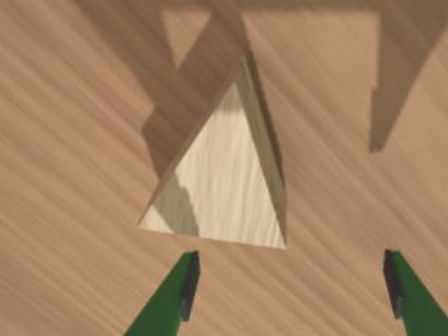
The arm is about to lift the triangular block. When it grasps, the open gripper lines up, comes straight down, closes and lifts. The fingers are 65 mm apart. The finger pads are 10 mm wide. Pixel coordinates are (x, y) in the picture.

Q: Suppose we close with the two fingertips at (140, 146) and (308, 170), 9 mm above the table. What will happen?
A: It's held firmly, and lifts cleanly.
